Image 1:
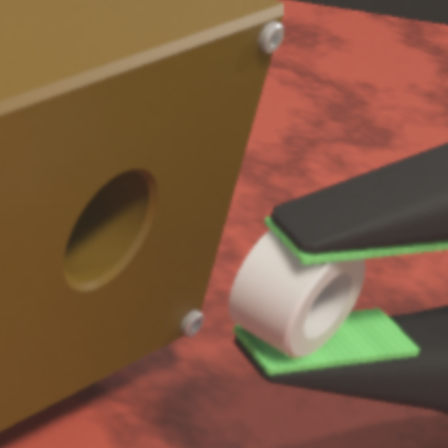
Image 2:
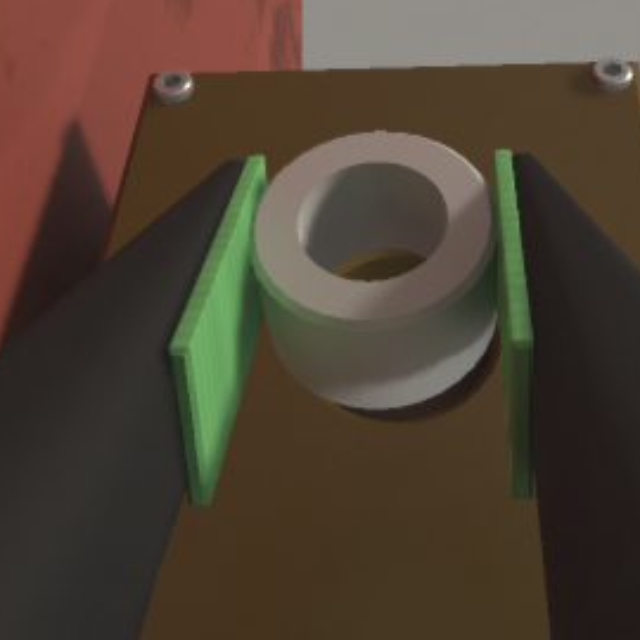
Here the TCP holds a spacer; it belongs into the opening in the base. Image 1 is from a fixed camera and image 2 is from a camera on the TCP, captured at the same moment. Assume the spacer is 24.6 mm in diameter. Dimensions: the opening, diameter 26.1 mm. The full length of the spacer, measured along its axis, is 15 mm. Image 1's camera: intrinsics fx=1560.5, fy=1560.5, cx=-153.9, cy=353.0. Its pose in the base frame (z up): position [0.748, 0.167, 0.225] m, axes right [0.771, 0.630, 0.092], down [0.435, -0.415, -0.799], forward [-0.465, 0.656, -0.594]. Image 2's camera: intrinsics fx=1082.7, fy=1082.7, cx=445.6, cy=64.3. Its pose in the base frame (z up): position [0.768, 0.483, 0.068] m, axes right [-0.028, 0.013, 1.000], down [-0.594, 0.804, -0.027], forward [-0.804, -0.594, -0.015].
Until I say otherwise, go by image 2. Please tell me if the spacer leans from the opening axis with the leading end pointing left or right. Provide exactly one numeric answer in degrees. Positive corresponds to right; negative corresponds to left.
0.0

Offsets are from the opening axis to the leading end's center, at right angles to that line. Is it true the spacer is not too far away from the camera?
Yes
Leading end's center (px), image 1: (268, 271)
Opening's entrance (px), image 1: (111, 230)
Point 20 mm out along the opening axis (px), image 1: (186, 276)
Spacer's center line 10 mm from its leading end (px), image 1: (309, 295)
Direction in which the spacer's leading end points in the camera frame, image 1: [-0.65, -0.50, 0.57]
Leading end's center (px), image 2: (383, 303)
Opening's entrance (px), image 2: (398, 328)
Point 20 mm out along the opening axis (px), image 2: (388, 237)
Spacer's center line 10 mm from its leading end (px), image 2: (376, 246)
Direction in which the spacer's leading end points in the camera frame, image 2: [0.03, 0.72, 0.69]
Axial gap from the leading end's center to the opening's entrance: 28.8 mm
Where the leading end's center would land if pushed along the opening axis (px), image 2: (399, 435)
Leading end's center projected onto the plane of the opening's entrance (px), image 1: (159, 207)
